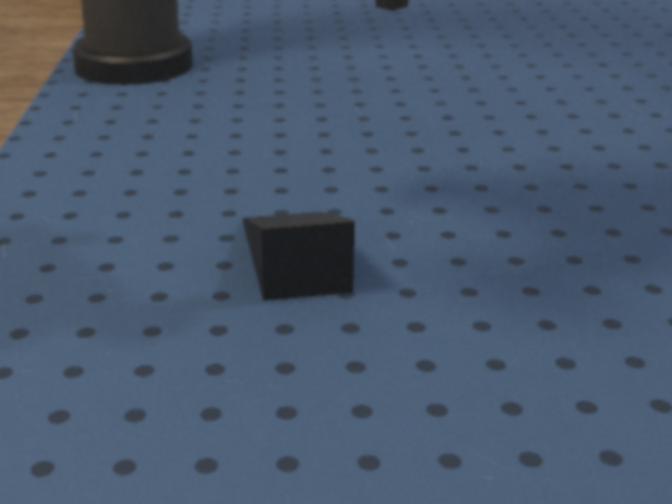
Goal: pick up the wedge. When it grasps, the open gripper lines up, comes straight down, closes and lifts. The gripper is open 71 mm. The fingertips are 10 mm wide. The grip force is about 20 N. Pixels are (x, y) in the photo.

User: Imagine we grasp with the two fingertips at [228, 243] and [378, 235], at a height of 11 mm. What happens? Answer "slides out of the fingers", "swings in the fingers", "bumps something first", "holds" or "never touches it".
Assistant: holds
